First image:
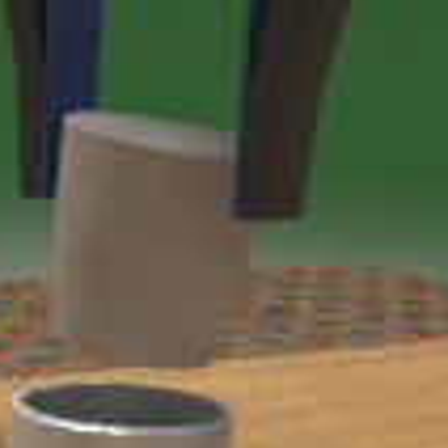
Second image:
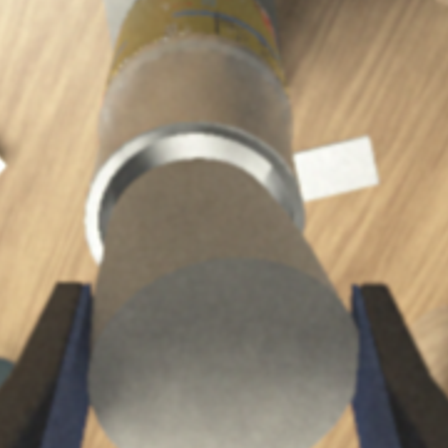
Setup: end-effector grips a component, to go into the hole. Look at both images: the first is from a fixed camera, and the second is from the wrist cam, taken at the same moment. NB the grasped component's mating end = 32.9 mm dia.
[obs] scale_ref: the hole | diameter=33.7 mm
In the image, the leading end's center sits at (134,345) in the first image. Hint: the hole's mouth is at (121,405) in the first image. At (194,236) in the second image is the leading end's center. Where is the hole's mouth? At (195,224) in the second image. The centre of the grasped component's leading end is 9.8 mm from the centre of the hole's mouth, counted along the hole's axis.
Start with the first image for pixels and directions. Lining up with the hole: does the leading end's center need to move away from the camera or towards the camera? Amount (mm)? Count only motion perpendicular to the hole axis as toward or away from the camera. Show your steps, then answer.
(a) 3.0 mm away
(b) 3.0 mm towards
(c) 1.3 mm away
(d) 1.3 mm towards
The first image: leading end at (134,345), hole at (121,405)
The second image: leading end at (194,236), hole at (195,224)
Let g be the gap along the axis, d the offset away from the first image's camera, and s the offset to the right in the first image
s ≈ 1.6 mm
In the first image it looks 10.2 mm out along the axis: 0.98 g + 0.21 d = 10.2
In the second image it looks 1.8 mm out along the axis: 0.49 g - 0.75 d - 0.45 s = 1.8
Solving: g = 9.8 mm, d = 3.0 mm
=> b
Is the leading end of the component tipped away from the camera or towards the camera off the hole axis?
away
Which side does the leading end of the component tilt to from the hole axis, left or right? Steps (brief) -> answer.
Leading end at (134,345)
30 mm back along its center line: (164,168)
If it were straight, that would be at (145,165)
The difference has a component of 18.5 px right
At about 6.09 px/mm, that's 18.5 / 6.09 = 3.0 mm
Its tail end leans asin(3.0 / 30) = 6° that way, so its leading end points left
=> left
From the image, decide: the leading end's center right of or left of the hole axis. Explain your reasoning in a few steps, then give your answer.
Leading end at (134,345), hole at (121,405)
Gap along the axis ≈ 9.8 mm
Pushed straight in, it lands at (130,401)
Its miss has a component of 9.5 px right
Scale that way ≈ 5.88 px/mm
Offset = 9.5 / 5.88 = 1.6 mm
=> right
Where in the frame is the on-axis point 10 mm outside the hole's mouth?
(124,346)
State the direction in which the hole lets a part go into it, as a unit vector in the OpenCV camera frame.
[-0.06, 0.95, 0.30]
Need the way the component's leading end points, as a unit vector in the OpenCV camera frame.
[-0.16, 0.92, 0.35]
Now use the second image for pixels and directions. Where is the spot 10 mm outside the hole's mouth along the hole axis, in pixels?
(195,254)
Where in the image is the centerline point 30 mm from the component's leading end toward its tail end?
(220,349)
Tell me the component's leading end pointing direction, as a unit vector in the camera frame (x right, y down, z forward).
[-0.13, -0.41, 0.90]
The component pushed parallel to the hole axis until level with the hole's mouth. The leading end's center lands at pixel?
(194,207)
